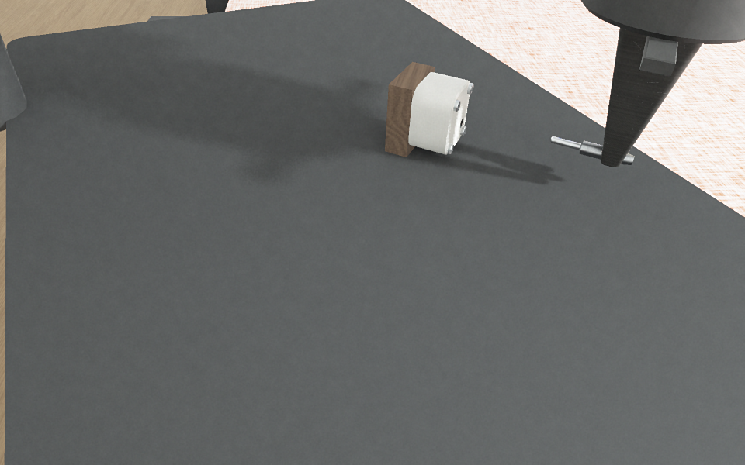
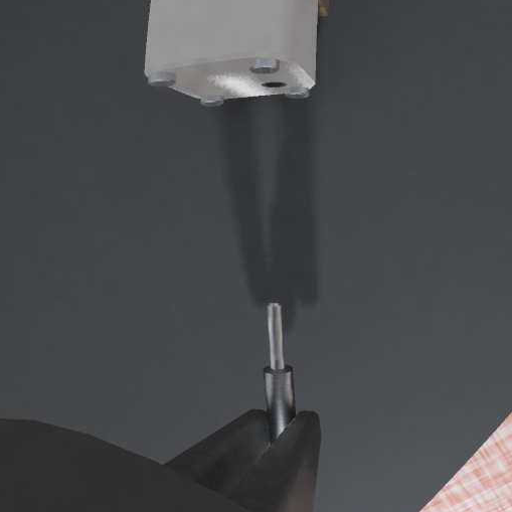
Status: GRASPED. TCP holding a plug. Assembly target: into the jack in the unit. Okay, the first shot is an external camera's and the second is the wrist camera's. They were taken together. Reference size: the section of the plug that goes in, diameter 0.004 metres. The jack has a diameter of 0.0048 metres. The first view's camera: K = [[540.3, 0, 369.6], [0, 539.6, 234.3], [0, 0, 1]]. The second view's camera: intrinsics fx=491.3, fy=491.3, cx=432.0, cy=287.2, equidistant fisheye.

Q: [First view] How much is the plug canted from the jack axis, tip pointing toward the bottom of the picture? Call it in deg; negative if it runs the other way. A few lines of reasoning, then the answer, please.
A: Tip at (551,139)
30 mm back along its center line: (602,152)
If it were straight, that would be at (602,152)
The difference has a component of 0.5 px toward the bottom of the picture
At about 1.77 px/mm, that's 0.5 / 1.77 = 0.3 mm
Its back end leans asin(0.3 / 30) = 1° that way, so its tip points toward the top of the picture
Answer: -1
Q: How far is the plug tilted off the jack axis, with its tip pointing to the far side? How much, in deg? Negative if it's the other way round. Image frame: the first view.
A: 1
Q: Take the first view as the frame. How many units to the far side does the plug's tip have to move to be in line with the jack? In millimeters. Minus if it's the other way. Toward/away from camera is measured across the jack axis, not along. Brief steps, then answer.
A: The first view: tip at (551,139), jack at (461,122)
The second view: tip at (274,302), jack at (274,84)
Let g be the gap along the axis, d the offset away from the first view's camera, and s the offset downward in the first view
s ≈ -3.8 mm
In the first view it looks 54.3 mm out along the axis: 0.98 g + 0.21 d = 54.3
In the second view it looks -1.1 mm across the axis (right is positive): 0.98 d - 0.21 s = -1.1
Solving: g = 55.8 mm, d = -1.9 mm
Answer: 1.9
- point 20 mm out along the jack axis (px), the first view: (491,130)
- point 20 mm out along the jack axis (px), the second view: (273,160)
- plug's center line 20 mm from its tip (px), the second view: (278,376)
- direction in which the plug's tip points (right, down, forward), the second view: [0.03, -0.98, -0.18]
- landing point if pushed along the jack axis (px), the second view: (270,81)
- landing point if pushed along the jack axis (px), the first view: (462,116)
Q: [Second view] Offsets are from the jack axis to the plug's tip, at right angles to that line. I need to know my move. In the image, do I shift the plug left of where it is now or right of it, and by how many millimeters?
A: Right of it, 1.2 mm
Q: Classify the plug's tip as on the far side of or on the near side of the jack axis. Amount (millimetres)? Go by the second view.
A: 4.2 mm to the near side
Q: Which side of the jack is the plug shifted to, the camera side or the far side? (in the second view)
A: The camera side, 4.2 mm.
